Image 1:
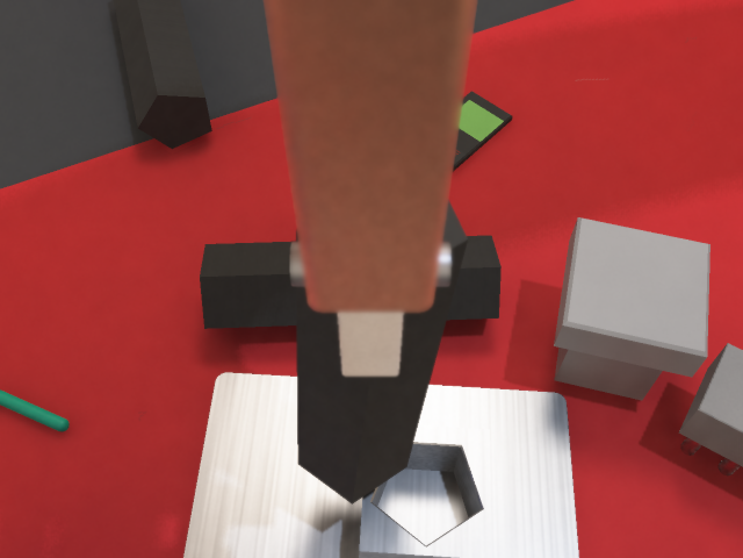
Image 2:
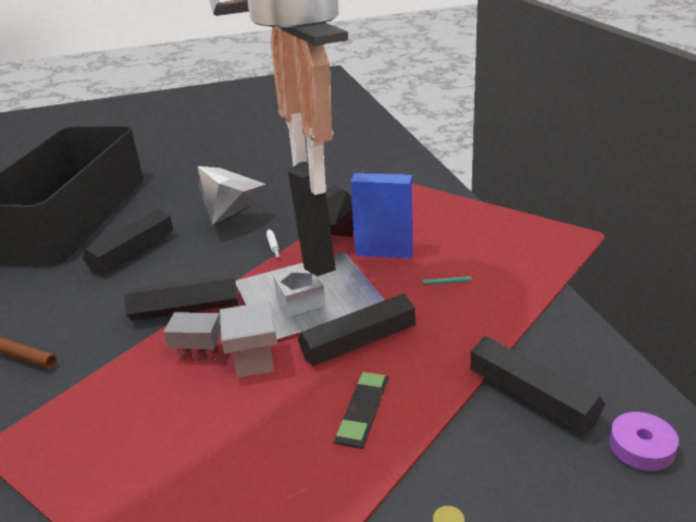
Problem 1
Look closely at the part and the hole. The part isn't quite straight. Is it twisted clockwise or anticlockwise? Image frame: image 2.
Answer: anticlockwise

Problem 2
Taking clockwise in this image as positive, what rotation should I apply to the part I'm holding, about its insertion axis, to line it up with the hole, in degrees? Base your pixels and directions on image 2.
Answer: +3°

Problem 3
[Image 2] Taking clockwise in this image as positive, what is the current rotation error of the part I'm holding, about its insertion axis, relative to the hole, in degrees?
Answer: -3°

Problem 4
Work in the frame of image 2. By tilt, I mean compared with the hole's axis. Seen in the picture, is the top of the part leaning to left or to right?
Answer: left

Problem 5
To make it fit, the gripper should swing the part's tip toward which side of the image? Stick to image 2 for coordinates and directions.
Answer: Left

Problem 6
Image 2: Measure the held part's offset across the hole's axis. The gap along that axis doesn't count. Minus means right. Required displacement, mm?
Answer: 20.8 mm

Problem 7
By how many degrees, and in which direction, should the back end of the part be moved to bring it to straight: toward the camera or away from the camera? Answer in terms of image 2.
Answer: 3°, away from the camera
